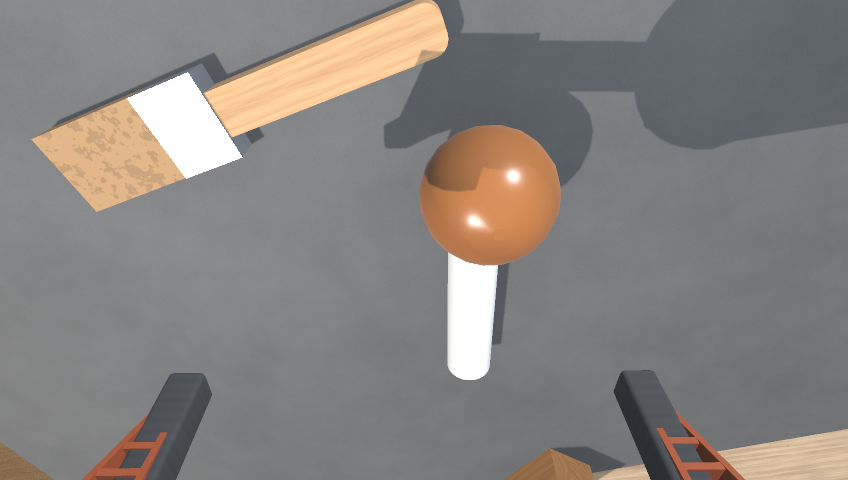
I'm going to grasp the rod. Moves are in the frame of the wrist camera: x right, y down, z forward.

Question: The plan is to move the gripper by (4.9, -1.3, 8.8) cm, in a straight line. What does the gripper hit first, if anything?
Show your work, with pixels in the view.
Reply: Path of the gripper's tip: (414, 382) to (526, 294)
Height above the table: 10.2 cm to 2.3 cm
Nothing is in the way.
Answer: Nothing
